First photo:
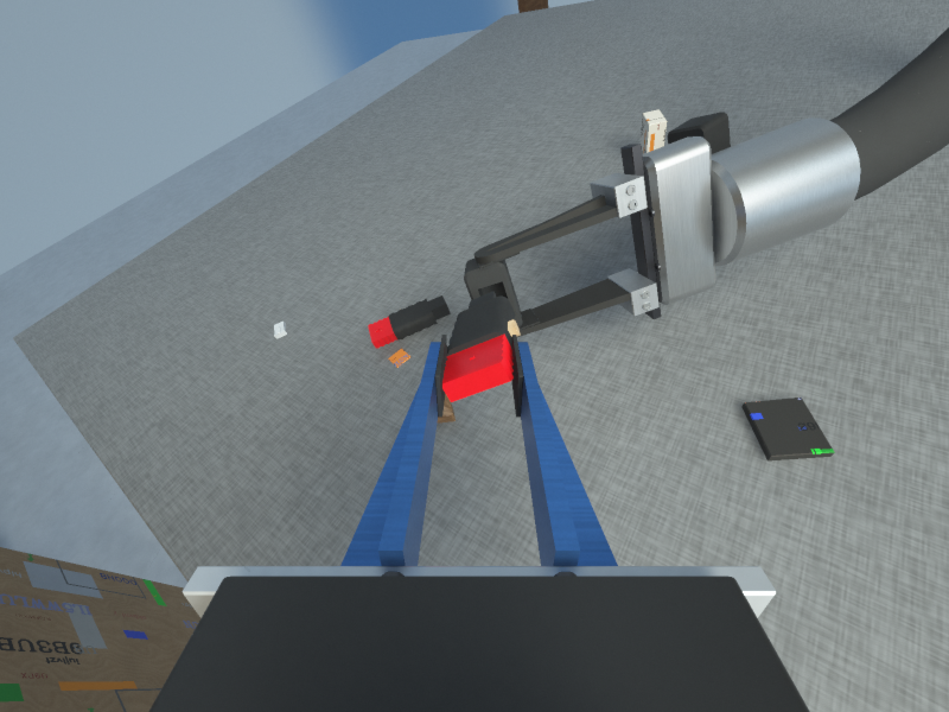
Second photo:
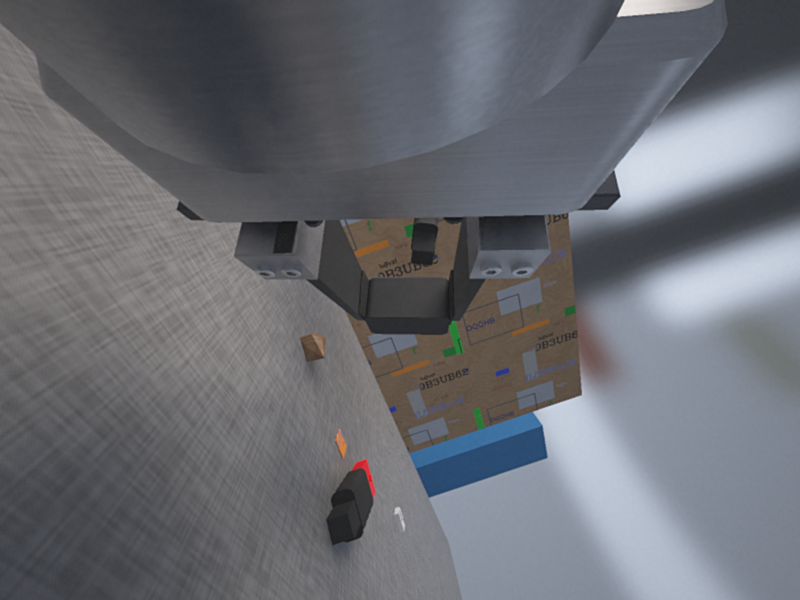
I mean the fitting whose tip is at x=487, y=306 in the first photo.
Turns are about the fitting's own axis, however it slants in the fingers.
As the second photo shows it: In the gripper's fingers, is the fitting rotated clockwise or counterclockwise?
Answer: clockwise

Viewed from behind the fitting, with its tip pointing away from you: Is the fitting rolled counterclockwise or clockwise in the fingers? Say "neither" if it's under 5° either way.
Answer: counterclockwise

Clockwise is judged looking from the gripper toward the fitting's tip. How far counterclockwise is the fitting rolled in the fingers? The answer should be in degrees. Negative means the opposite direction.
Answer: 25
